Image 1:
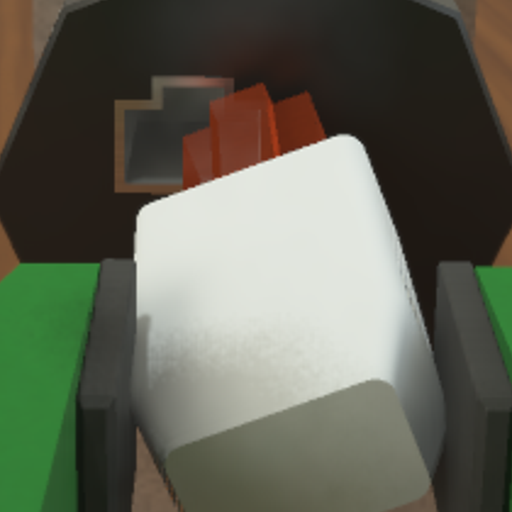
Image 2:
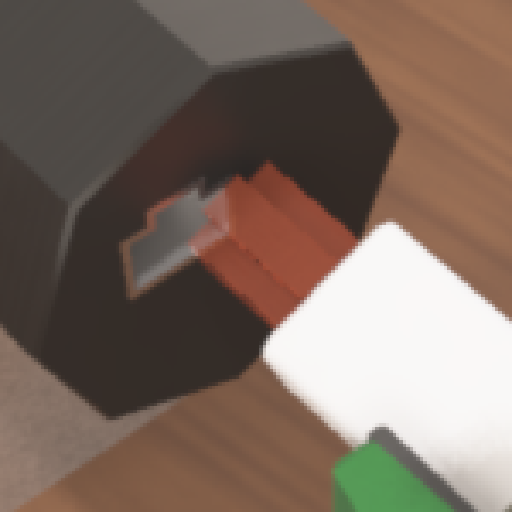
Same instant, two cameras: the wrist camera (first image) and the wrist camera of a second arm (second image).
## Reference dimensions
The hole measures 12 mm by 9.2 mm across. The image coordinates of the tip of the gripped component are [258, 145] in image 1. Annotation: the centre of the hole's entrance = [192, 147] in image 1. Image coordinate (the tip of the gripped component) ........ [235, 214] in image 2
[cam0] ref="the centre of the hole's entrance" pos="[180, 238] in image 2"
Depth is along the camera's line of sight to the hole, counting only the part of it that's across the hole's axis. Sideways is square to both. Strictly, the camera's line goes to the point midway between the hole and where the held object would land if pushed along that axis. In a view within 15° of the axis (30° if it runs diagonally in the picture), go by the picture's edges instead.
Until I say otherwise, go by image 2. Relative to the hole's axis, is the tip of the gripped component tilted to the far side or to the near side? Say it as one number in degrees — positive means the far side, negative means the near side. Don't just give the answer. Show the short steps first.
If it were straight, the gripped component would be seen about 57° from end-on
It's seen about 61° from end-on
Its tail end leans 61 - 57 = 4° to the far side, so its tip points to the near side
=> -4

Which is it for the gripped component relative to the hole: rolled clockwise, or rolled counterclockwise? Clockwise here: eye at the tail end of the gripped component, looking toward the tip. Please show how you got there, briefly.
Across its tip, its midline runs from [195, 255] to [275, 174]
Matched to the hole, that would run from [191, 244] to [278, 185]
So it's rolled about 21° counterclockwise
=> Counterclockwise

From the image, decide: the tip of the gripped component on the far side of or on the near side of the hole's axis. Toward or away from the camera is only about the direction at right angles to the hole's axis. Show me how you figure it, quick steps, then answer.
Image 2: tip at [235, 214], hole at [180, 238]
Image 1: tip at [258, 145], hole at [192, 147]
Let g be the gap along the axis, d the offset away from image 2's camera, and s the offset downward in image 2
s ≈ -5.6 mm
In image 2 it looks 2.4 mm out along the axis: 0.83 g + 0.55 d + 0.01 s = 2.4
In image 1 it looks -0.6 mm out along the axis: 0.38 g + 0.8 d + 0.46 s = -0.6
Solving: g = 1.9 mm, d = 1.6 mm
=> Far side
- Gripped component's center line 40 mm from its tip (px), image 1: [293, 431]
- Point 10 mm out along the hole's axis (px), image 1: [189, 194]
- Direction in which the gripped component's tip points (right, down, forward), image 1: [-0.07, -0.30, 0.95]
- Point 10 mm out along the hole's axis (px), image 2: [242, 296]
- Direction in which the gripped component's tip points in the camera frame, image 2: [-0.71, -0.62, 0.32]
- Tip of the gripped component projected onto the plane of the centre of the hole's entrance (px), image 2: [224, 204]
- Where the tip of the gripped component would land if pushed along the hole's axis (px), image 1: [257, 137]

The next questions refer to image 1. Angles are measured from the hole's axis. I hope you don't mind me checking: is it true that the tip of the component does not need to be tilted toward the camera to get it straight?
Yes

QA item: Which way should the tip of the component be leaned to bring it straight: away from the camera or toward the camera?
The tip should be leaned 3° away from the camera.
